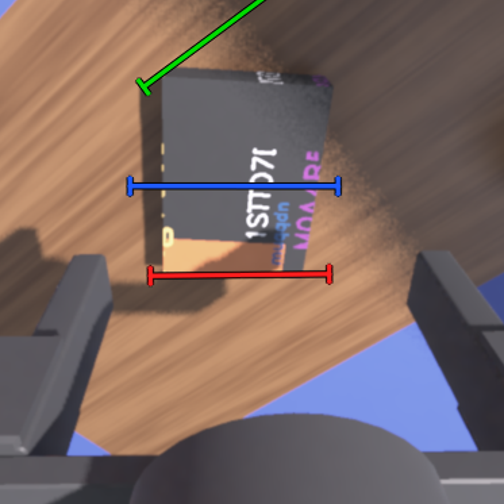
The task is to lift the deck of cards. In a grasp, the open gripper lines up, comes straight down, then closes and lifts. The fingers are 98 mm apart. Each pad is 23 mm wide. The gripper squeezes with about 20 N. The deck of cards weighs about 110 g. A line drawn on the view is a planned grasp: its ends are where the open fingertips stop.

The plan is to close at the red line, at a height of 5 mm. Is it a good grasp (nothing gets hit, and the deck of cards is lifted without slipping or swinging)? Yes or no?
No
